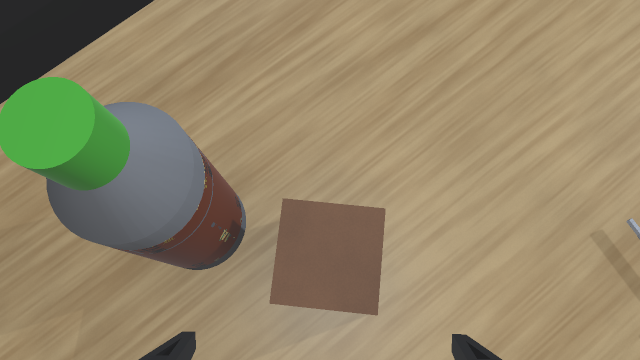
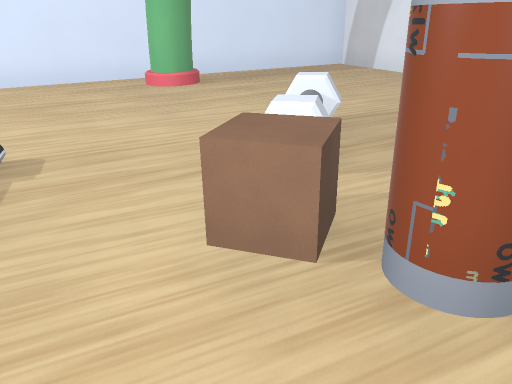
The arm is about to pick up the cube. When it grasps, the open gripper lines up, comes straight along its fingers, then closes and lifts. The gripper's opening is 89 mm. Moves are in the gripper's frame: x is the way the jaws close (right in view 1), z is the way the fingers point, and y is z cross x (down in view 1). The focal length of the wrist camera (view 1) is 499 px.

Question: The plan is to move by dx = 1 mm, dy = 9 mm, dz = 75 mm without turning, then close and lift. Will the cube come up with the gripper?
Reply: Yes
